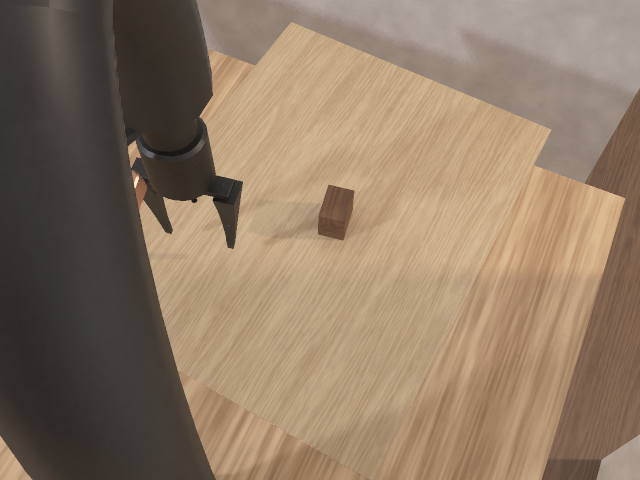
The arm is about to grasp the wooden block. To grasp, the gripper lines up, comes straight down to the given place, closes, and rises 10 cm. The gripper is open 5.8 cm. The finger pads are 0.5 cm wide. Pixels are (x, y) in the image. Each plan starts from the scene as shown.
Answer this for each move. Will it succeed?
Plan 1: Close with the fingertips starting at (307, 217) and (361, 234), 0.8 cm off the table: Yes
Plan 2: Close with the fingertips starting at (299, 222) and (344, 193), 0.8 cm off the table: No
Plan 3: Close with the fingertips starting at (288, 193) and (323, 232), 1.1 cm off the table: No
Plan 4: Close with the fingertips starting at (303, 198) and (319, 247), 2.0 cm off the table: No
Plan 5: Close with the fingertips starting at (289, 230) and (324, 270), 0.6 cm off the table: No
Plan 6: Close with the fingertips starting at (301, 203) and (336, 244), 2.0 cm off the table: No
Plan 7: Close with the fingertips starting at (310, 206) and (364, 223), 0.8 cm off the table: Yes
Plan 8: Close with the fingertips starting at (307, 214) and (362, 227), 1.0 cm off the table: Yes
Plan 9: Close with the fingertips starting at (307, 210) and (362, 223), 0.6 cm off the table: Yes
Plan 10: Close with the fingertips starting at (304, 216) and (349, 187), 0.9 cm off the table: No
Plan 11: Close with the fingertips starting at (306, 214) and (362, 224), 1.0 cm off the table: Yes
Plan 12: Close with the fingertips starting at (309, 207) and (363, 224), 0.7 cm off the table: Yes
